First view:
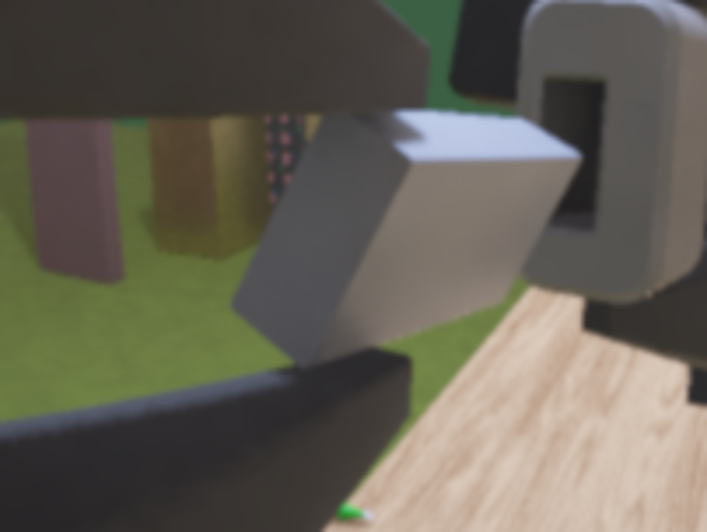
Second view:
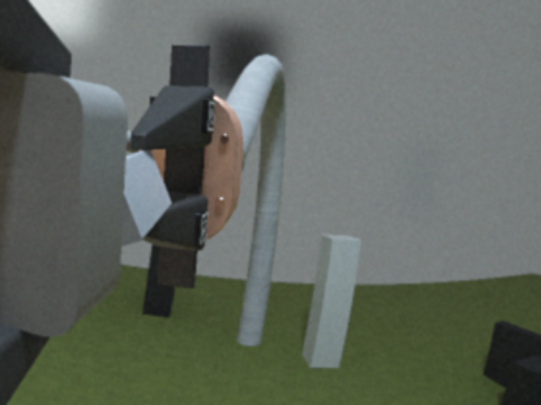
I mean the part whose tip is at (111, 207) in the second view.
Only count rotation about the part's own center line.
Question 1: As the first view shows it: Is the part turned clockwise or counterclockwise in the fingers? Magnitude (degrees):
24.5 degrees clockwise

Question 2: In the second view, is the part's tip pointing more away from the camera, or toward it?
toward

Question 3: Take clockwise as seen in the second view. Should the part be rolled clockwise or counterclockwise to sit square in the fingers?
clockwise
